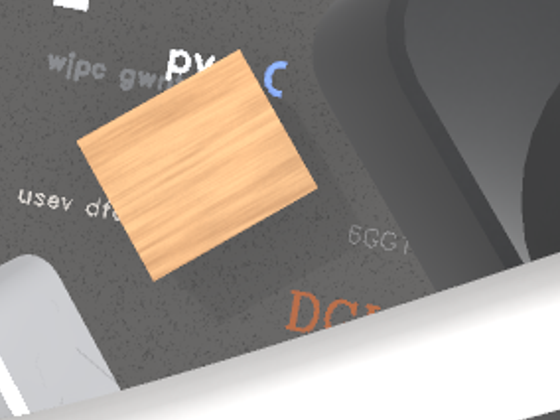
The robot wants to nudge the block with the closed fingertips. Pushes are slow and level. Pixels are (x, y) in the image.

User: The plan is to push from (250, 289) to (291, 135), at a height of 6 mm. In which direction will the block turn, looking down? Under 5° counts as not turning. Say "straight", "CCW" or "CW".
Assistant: CCW

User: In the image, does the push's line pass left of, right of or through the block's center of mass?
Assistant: Right of it

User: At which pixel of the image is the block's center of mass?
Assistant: (195, 160)
